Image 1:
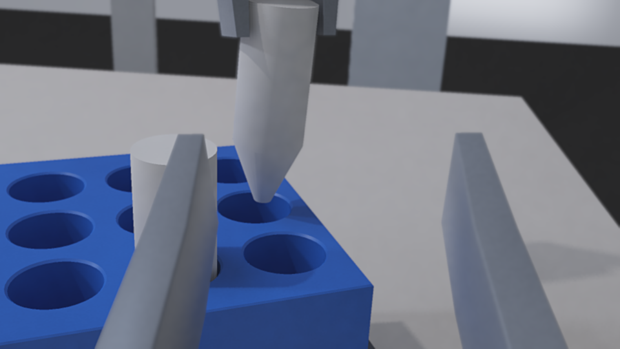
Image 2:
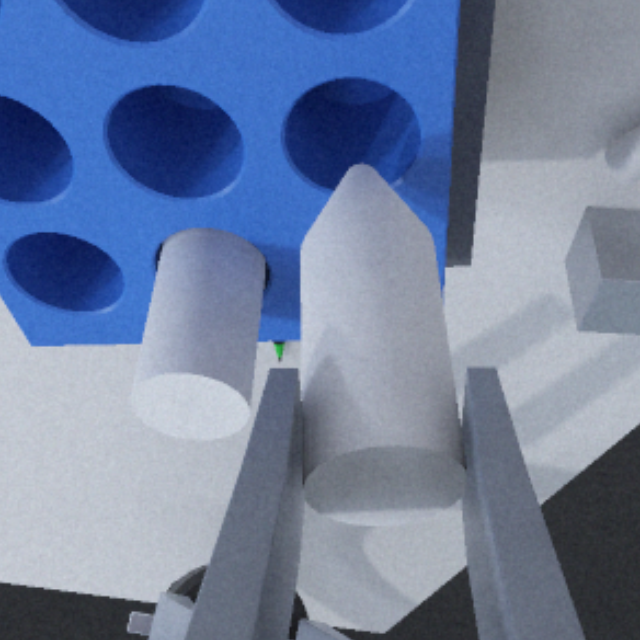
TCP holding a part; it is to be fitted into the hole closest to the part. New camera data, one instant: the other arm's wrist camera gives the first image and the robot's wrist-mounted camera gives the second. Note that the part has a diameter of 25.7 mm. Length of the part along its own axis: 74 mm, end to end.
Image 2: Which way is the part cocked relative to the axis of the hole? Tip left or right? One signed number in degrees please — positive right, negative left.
-3.6
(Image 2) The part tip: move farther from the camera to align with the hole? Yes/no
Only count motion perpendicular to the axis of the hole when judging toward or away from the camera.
No
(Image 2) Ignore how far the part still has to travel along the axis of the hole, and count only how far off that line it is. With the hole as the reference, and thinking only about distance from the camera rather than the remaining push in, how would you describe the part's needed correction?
Closer to the camera
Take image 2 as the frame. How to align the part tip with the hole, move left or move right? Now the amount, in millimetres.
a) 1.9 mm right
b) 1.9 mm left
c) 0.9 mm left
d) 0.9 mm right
b
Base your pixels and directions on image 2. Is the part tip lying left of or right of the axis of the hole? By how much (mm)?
Right, 1.9 mm
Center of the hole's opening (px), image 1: (254, 205)
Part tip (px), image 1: (262, 199)
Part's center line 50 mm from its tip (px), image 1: (274, 69)
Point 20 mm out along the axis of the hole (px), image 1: (255, 157)
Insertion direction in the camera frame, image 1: [-0.05, 0.92, 0.39]
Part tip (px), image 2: (361, 176)
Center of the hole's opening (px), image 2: (352, 142)
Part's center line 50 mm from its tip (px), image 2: (376, 368)
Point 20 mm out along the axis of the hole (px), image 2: (350, 208)
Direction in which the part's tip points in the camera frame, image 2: [-0.05, -0.83, 0.56]
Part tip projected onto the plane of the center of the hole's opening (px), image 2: (361, 161)
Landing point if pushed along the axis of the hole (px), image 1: (262, 210)
